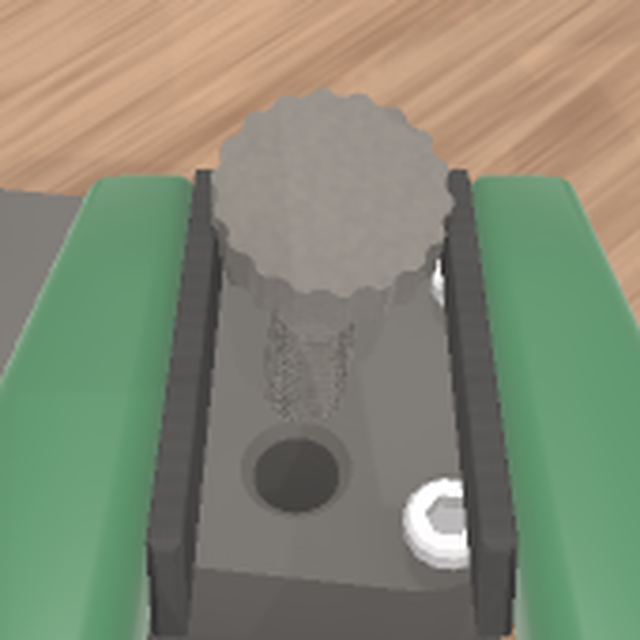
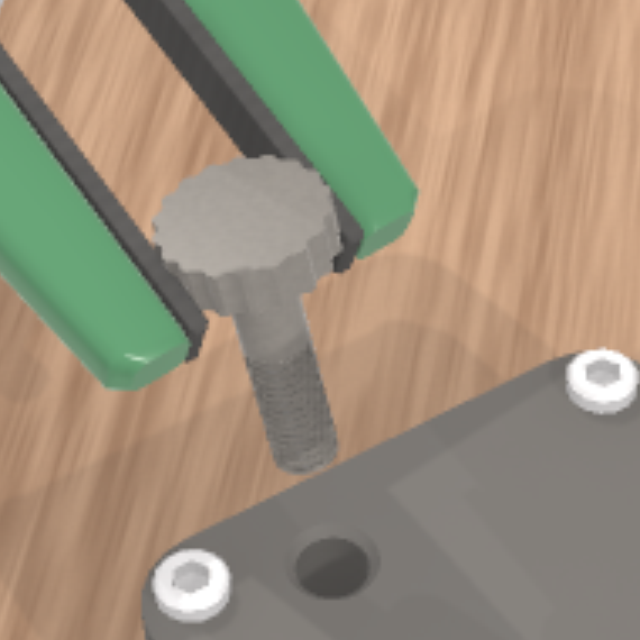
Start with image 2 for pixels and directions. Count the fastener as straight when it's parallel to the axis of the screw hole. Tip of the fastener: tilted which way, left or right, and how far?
8° to the right
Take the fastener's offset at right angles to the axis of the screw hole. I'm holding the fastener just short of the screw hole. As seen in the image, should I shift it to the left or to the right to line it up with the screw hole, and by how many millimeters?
To the right, 1.8 mm
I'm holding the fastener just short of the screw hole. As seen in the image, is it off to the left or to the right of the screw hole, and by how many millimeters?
To the left, 1.8 mm
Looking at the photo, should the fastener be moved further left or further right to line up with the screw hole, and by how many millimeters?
Further right, 1.8 mm
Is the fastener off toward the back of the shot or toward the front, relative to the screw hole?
Toward the back
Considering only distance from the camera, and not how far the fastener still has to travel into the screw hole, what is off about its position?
It is too far from the camera
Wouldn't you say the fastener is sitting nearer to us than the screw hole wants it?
No
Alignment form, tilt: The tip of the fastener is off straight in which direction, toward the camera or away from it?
The tip is off straight by 4° toward the camera.
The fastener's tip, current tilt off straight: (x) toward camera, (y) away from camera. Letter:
x
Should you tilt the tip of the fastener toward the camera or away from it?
away
